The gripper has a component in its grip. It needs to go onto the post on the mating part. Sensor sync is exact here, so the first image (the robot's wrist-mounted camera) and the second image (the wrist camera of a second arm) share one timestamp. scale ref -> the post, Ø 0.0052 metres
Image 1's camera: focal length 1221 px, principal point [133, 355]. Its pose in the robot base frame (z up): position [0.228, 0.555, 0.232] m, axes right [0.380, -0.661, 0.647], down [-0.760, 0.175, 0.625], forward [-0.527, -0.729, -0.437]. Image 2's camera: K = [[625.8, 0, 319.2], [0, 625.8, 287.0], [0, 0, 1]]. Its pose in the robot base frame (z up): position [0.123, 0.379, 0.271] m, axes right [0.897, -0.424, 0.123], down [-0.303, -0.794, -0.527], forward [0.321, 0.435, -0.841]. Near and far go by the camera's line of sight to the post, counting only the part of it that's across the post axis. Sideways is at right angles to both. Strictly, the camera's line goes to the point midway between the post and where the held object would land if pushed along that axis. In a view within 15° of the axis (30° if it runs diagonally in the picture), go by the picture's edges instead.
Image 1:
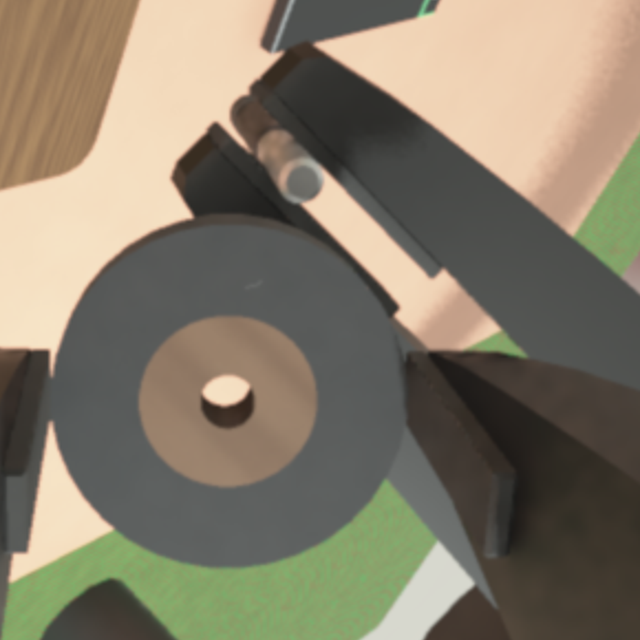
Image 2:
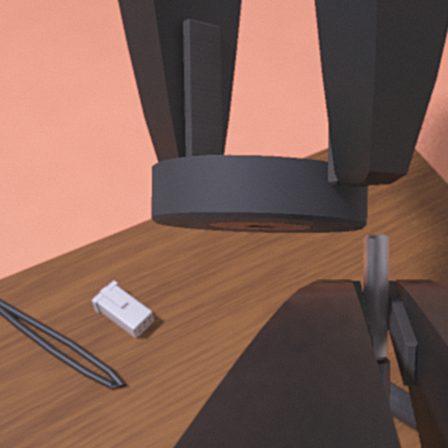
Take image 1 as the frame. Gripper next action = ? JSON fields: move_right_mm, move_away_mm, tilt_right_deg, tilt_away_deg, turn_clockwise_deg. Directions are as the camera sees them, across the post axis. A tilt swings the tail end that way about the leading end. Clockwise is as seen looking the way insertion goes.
{"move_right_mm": 17.0, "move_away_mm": -17.8, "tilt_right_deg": 0, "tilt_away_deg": 5, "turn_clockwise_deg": 0}
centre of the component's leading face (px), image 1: [224, 380]
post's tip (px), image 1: [302, 182]
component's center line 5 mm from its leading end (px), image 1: [226, 391]
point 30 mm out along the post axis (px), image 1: [347, 239]
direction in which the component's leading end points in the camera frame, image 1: [0.04, -0.24, 0.97]
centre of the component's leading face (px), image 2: [260, 226]
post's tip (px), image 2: [376, 234]
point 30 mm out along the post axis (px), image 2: [377, 81]
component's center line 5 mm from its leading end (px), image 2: [261, 199]
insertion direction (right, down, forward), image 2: [0.00, 0.99, 0.10]
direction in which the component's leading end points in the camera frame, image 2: [-0.02, 1.00, 0.03]
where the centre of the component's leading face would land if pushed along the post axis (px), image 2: [260, 235]
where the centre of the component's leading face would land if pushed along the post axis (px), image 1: [223, 375]
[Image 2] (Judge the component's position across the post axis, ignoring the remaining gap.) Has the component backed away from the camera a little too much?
No
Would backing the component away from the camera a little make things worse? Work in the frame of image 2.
No
